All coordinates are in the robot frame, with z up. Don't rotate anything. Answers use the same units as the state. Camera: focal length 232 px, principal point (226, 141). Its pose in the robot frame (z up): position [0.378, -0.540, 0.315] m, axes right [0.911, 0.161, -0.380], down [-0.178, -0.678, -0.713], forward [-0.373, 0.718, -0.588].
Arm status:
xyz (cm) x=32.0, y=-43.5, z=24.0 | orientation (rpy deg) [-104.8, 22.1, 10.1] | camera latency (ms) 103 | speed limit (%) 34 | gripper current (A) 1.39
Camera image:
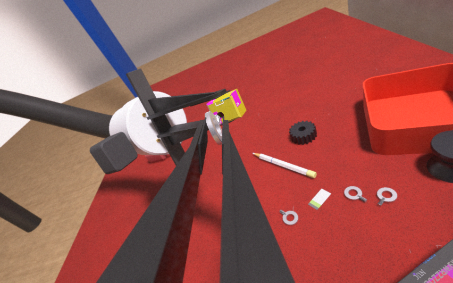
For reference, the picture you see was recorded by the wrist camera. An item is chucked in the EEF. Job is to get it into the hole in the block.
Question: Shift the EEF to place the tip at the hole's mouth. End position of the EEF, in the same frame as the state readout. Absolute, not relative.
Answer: x=31.9, y=-42.6, z=23.5

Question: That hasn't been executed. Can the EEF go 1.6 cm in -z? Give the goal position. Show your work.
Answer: Now at x=32.0, y=-43.5, z=24.0
Move by x=0.0, y=0.0, z=-1.6
x: 32.0 + 0.0 = 32.0
y: -43.5 + 0.0 = -43.5
z: 24.0 - 1.6 = 22.4
Answer: x=32.0, y=-43.5, z=22.4
